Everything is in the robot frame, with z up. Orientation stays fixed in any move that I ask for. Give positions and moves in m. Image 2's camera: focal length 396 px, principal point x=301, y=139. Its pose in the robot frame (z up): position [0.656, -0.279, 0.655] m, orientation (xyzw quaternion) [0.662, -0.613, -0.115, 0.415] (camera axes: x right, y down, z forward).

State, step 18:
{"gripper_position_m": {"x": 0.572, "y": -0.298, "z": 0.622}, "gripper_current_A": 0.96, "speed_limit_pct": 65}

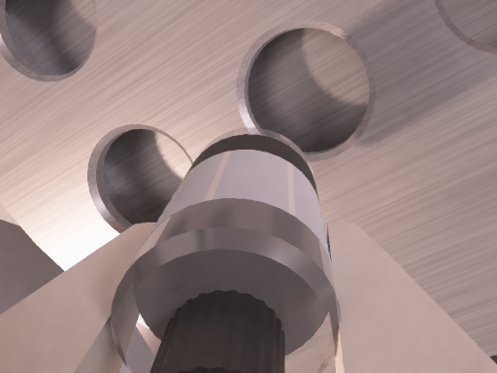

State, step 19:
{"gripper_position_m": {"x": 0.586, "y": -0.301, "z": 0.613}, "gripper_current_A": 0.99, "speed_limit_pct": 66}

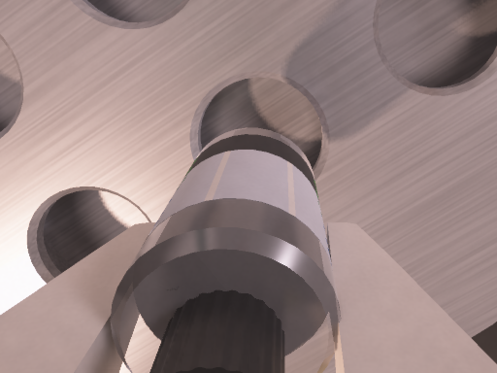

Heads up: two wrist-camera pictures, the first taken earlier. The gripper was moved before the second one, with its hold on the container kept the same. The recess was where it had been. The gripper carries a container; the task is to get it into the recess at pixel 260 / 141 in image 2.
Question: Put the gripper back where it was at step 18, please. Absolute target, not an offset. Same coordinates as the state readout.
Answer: {"x": 0.572, "y": -0.298, "z": 0.622}
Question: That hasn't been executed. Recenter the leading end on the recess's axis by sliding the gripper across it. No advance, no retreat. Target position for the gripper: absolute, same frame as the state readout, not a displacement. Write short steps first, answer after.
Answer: Now at {"x": 0.586, "y": -0.301, "z": 0.613}
Move by {"x": 0.005, "y": 0.000, "z": -0.003}
x: 0.586 + 0.005 = 0.591
y: -0.301 + 0.000 = -0.301
z: 0.613 - 0.003 = 0.610
=> {"x": 0.591, "y": -0.301, "z": 0.610}
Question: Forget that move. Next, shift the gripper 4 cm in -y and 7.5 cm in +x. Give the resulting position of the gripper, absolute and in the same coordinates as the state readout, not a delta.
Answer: {"x": 0.661, "y": -0.341, "z": 0.613}
